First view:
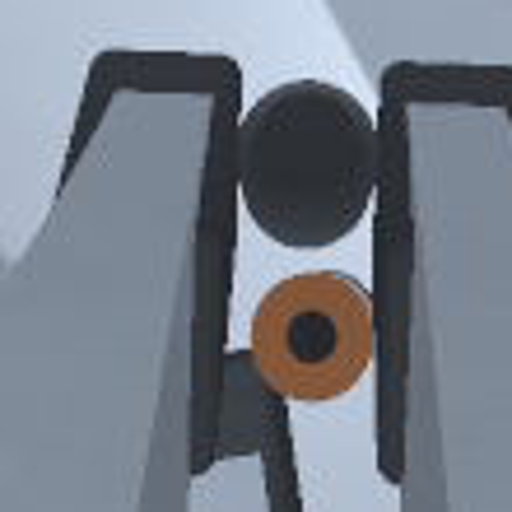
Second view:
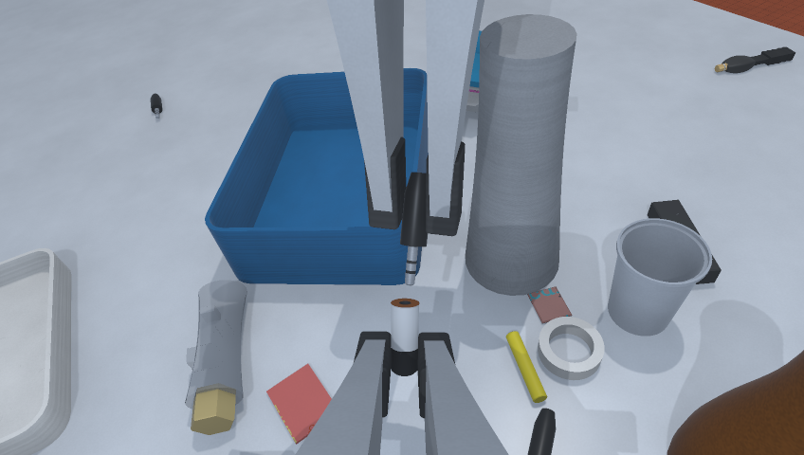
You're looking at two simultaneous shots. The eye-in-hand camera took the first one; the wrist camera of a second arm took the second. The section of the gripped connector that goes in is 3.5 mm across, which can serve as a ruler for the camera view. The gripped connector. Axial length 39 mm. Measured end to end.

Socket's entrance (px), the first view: (311, 337)
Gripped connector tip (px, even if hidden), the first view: (305, 200)
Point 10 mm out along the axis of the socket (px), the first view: (303, 342)
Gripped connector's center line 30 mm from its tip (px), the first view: (307, 155)
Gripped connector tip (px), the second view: (409, 284)
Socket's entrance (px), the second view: (405, 302)
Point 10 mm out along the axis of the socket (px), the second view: (405, 273)
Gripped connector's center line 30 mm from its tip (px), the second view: (417, 198)
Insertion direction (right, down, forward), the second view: [-0.01, 0.98, 0.17]
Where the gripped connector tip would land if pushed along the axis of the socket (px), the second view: (409, 293)
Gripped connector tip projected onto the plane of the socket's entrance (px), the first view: (308, 201)
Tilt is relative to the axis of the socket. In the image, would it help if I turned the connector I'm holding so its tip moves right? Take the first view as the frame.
Yes
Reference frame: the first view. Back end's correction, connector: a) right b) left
b
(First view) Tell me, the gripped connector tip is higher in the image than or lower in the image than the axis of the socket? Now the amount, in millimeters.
Higher, 10.0 mm
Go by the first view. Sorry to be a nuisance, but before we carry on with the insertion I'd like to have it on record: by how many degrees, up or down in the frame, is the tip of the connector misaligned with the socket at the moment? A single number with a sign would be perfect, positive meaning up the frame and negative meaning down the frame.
-5°
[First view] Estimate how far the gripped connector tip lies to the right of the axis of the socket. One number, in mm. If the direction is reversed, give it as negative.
-0.2
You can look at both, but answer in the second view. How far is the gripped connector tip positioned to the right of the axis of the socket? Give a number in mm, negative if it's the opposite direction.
1.3
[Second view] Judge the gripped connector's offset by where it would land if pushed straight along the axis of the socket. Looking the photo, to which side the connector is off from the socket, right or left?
Right
